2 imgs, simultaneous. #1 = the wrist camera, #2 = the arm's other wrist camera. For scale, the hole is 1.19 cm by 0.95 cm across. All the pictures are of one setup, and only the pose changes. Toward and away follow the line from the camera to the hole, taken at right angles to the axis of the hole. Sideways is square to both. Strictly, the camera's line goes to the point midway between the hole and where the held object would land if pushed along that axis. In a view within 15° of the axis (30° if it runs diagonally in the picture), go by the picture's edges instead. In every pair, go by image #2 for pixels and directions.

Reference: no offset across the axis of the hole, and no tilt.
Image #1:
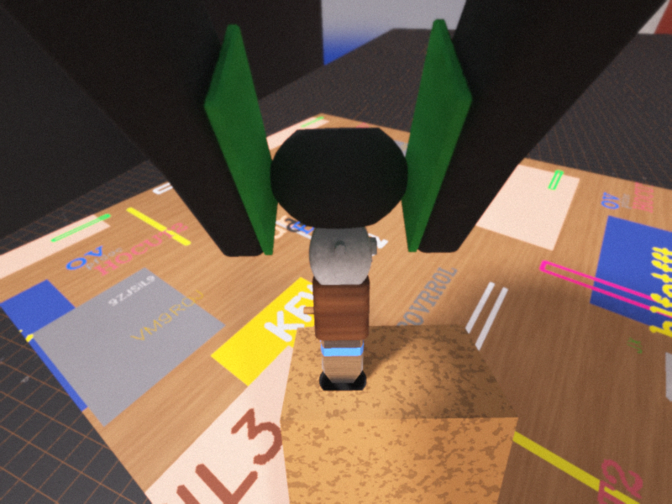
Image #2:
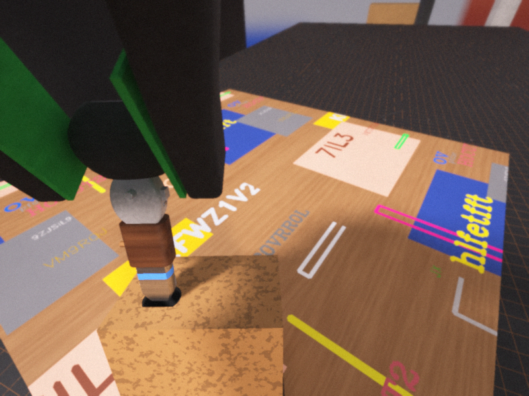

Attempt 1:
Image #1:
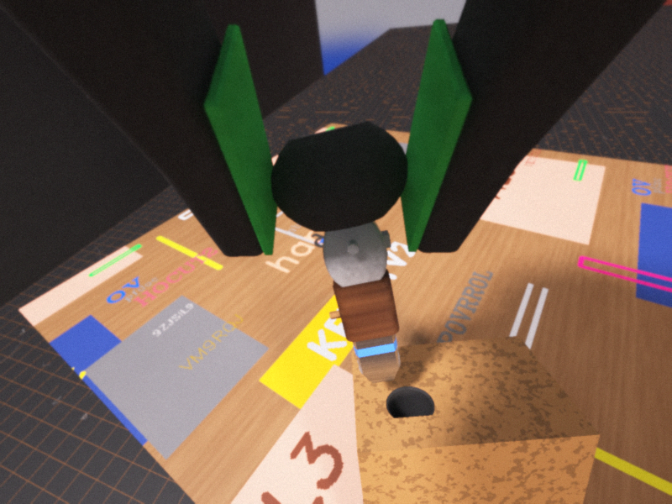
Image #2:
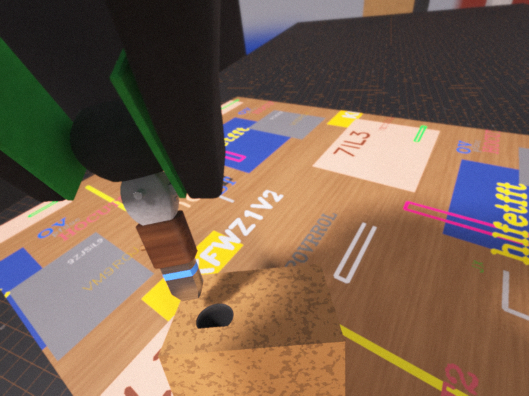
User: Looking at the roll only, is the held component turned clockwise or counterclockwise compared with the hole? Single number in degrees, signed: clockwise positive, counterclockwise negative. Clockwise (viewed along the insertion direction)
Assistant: 0
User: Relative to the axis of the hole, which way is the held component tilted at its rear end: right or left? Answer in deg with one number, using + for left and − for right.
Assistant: 5
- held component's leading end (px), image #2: (191, 295)
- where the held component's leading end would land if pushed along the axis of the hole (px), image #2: (196, 315)

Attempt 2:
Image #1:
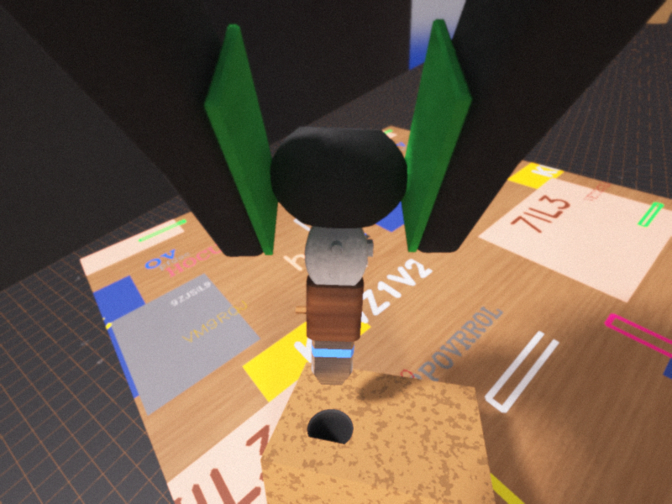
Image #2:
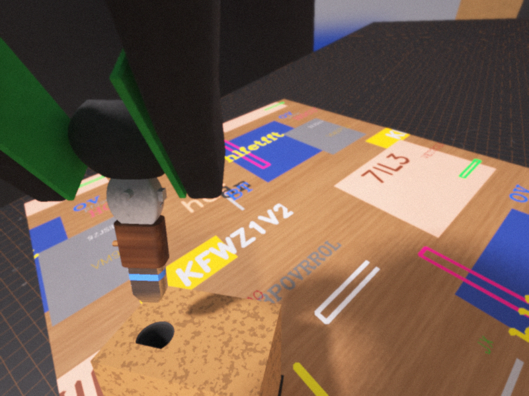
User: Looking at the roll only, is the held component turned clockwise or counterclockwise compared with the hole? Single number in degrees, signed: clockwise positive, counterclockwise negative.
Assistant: -13
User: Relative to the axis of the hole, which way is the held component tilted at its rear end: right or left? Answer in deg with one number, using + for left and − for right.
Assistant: -3
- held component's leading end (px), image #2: (152, 298)
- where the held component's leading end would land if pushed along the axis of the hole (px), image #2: (159, 330)
